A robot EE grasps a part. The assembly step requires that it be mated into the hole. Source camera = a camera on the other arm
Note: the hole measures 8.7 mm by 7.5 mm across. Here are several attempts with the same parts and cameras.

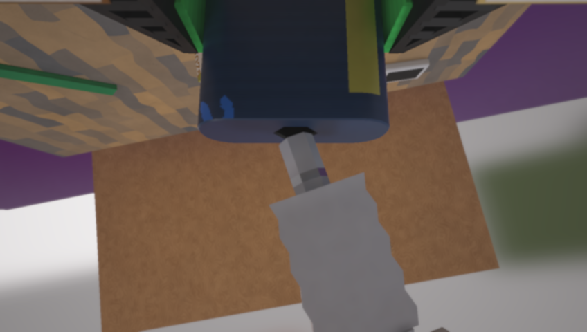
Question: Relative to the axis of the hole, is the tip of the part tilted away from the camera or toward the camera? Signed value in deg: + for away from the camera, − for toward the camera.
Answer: -1
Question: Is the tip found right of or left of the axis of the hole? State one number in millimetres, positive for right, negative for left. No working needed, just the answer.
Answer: 0.0
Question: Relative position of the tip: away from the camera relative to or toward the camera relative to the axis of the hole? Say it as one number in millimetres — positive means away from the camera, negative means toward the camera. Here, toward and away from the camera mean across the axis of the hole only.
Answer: 0.0
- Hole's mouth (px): x=295, y=133
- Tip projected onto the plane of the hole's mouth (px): x=295, y=133
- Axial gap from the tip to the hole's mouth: 1.3 mm

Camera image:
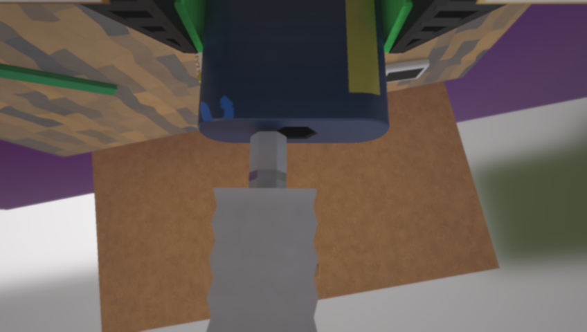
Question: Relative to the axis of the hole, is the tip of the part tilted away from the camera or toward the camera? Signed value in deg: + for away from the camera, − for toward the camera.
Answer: 0
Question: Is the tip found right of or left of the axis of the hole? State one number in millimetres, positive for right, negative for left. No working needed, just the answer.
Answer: -5.7
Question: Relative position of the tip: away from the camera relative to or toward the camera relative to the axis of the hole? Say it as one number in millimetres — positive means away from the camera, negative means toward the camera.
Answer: -0.8
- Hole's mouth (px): x=295, y=133
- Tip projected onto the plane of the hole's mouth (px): x=268, y=131
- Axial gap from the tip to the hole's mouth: 1.0 mm

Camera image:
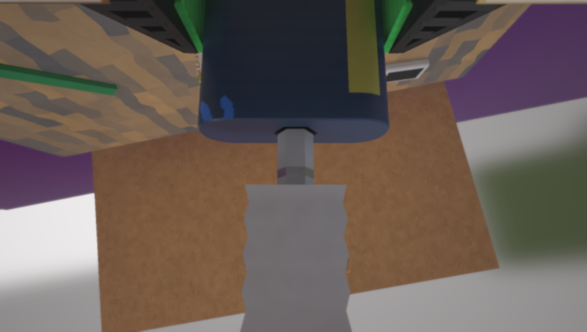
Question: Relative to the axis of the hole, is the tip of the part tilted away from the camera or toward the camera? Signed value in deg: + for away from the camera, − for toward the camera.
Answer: 0
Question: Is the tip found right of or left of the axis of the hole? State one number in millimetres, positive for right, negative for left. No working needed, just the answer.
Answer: 0.0
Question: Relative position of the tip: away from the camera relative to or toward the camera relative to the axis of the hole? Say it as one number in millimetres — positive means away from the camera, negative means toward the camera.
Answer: 0.0
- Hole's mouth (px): x=295, y=133
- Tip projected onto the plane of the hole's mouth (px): x=295, y=133
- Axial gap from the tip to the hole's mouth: 0.1 mm

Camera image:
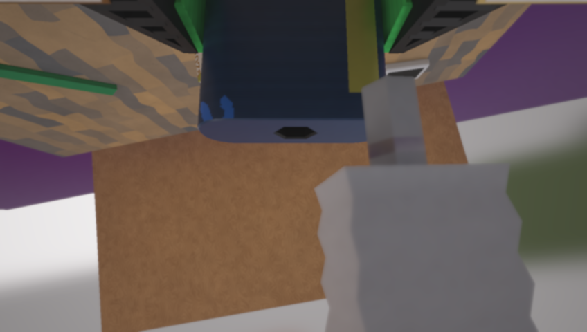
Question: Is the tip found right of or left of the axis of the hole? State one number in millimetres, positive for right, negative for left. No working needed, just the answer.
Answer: 15.3
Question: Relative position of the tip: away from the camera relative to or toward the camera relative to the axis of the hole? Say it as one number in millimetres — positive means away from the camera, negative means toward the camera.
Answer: -24.9
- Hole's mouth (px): x=295, y=133
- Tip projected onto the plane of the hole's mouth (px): x=387, y=70
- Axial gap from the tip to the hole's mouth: 2.5 mm
